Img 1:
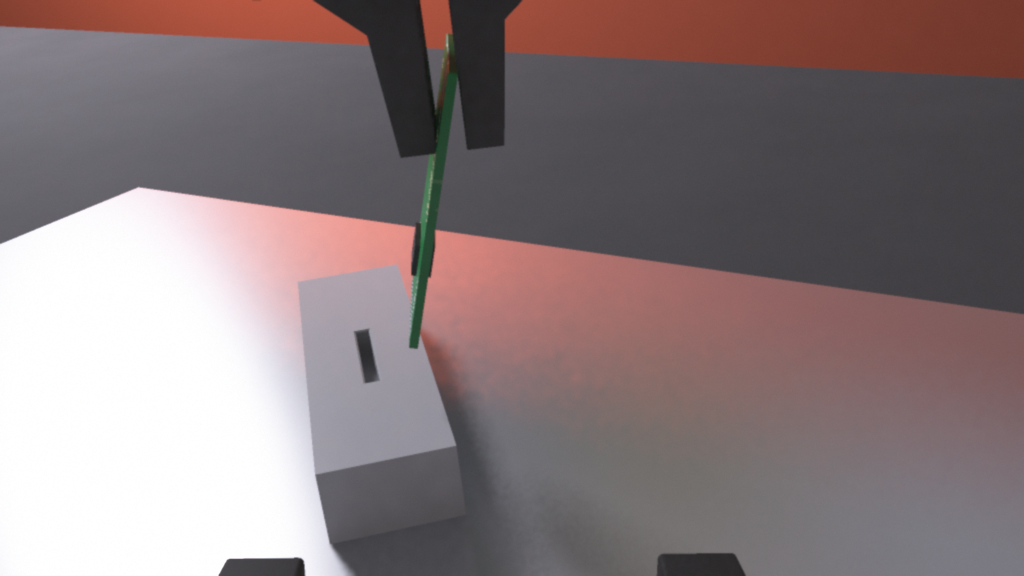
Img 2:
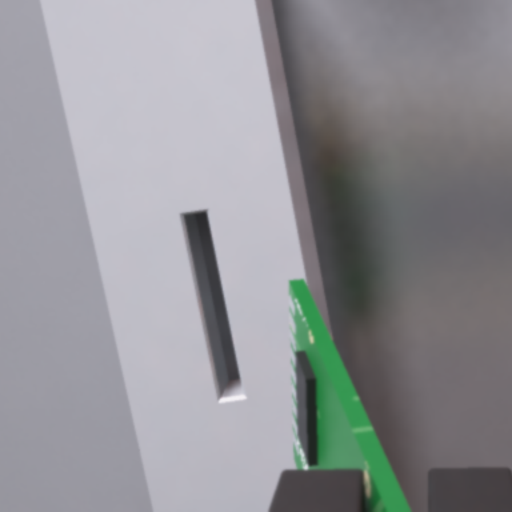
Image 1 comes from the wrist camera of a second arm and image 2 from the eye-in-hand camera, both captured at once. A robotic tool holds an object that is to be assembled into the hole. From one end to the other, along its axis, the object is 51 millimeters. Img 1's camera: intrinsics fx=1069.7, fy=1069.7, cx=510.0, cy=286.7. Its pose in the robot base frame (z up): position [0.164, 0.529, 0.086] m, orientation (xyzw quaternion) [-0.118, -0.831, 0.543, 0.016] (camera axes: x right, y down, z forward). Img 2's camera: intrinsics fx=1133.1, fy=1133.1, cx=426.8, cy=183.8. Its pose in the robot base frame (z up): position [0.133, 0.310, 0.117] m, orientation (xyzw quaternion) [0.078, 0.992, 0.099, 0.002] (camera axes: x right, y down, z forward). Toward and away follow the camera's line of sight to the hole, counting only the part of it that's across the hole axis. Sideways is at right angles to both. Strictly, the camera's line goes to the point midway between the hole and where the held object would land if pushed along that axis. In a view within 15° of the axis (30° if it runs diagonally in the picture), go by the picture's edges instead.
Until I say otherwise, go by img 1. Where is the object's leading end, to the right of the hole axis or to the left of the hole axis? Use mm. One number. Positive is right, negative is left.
9.8

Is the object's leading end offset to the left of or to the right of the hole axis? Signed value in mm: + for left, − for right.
-9.8

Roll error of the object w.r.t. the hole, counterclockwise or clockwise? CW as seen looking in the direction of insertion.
Clockwise

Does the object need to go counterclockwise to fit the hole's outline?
Yes

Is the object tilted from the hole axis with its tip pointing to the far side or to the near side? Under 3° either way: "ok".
Far side

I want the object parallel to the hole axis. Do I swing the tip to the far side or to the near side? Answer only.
Near side

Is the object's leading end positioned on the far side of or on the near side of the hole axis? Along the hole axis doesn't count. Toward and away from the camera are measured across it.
Near side

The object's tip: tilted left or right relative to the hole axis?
Left
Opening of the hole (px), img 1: [366, 354]
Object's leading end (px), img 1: [414, 318]
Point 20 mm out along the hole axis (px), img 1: [349, 258]
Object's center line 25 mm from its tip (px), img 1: [431, 195]
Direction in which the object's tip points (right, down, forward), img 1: [-0.16, 0.86, 0.48]
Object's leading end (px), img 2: [298, 369]
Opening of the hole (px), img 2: [213, 307]
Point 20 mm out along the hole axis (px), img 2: [177, 370]
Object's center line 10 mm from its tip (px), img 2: [314, 414]
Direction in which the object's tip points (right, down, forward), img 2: [-0.27, -0.29, 0.92]
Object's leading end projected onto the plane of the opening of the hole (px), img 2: [305, 343]
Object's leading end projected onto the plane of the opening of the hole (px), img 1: [420, 358]

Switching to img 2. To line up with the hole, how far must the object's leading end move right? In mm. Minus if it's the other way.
-11.2

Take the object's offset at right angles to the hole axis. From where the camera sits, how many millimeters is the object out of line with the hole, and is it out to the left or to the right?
11.2 mm, to the right
